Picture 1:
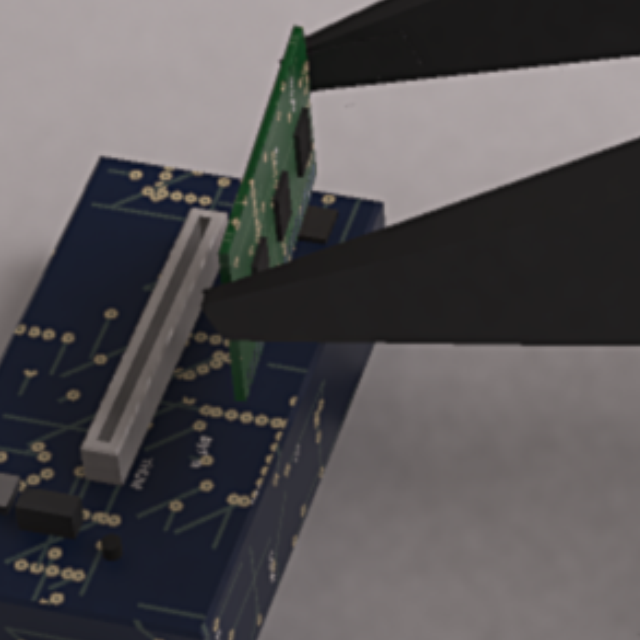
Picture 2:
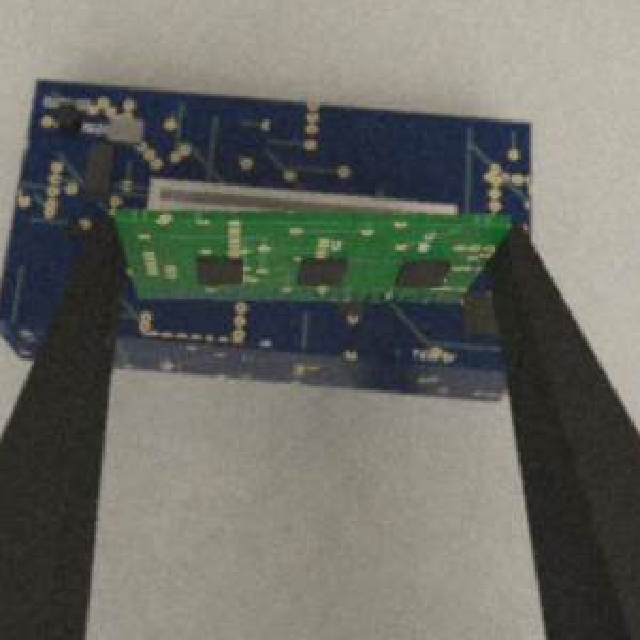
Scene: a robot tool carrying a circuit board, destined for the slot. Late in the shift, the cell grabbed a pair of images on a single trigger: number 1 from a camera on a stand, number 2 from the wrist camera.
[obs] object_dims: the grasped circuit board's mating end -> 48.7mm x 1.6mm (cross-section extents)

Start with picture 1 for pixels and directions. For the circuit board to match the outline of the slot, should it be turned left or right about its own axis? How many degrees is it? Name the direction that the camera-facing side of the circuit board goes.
5° left
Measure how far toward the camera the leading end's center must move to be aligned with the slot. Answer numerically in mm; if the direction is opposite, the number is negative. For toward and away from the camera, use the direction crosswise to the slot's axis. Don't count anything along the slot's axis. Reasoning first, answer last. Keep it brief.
Picture 1: leading end at [277, 284], slot at [155, 326]
Picture 2: leading end at [298, 295], slot at [302, 206]
Let g be the gap along the axis, d the offset away from picture 1's camera, and s the offset to the right in picture 1
s ≈ 19.1 mm
In picture 1 it looks 3.6 mm out along the axis: 0.7 g + 0.71 d - 0.02 s = 3.6
In picture 2 it looks 1.5 mm across the axis (right is positive): 0.89 d + 0.45 s = 1.5
Solving: g = 13.8 mm, d = -8.0 mm
=> -8.0
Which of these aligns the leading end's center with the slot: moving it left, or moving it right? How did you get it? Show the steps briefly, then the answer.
Leading end at [277, 284], slot at [155, 326]
Gap along the axis ≈ 13.7 mm
Pushed straight in, it lands at [284, 347]
Its miss has a component of 124.8 px right
Scale that way ≈ 6.52 px/mm
Offset = 124.8 / 6.52 = 19.1 mm
=> Left
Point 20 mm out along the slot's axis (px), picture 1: [143, 233]
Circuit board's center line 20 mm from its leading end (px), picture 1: [267, 188]
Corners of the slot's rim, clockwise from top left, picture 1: [199, 215], [212, 217], [109, 442], [96, 440]
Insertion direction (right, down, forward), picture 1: [0.04, 0.74, 0.67]
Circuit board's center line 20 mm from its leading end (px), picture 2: [307, 249]
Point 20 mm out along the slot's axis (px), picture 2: [310, 154]
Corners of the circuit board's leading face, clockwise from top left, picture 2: [142, 288], [454, 293], [454, 302], [141, 298]
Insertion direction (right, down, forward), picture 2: [-0.02, 0.31, 0.95]
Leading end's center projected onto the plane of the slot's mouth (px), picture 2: [293, 321]
